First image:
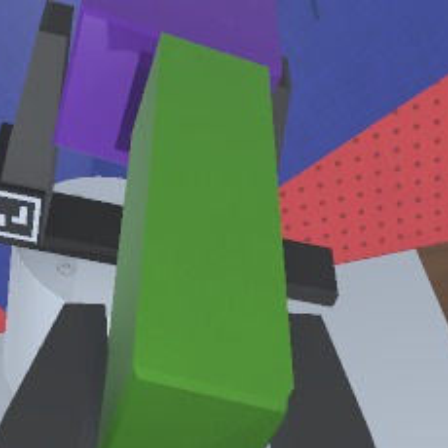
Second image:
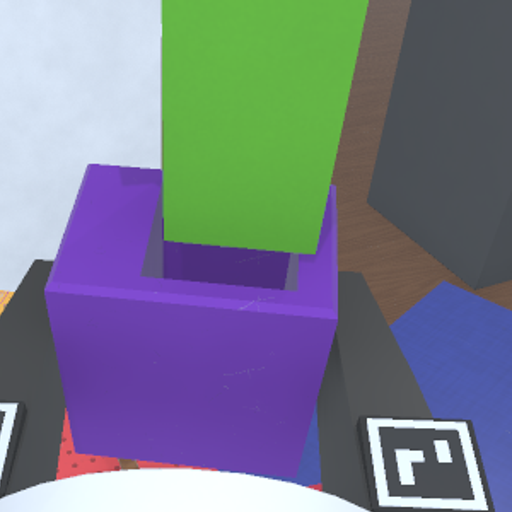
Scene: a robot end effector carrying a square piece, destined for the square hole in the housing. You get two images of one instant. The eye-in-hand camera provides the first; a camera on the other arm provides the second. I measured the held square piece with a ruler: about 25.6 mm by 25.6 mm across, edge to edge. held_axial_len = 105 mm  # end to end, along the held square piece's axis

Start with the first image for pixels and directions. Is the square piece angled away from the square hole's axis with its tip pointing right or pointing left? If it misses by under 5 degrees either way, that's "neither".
neither

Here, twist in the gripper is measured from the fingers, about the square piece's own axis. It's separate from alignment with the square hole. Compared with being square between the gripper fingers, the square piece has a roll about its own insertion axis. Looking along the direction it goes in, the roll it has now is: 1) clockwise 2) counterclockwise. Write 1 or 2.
1

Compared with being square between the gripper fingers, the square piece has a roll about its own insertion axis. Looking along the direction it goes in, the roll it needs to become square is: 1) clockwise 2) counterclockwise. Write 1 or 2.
2

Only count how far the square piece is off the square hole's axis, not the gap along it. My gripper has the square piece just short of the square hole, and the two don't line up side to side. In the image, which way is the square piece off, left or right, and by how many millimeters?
Right, 4.5 mm

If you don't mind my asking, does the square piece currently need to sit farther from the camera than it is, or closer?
farther

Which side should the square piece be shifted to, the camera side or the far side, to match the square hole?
The far side, 5.6 mm.

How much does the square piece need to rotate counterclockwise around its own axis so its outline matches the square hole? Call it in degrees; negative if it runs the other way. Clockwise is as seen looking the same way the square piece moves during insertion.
0.1
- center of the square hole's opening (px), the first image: (178, 117)
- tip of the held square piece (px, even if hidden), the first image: (197, 98)
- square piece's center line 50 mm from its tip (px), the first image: (194, 229)
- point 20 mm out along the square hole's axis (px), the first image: (176, 164)
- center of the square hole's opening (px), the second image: (225, 232)
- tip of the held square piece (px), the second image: (243, 205)
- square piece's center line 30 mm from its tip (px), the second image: (260, 37)
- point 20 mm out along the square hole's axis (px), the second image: (233, 129)
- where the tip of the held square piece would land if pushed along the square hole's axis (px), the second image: (243, 210)
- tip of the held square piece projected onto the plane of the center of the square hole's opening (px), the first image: (197, 96)

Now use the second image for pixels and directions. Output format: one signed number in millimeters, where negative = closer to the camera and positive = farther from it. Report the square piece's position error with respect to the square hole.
6.6
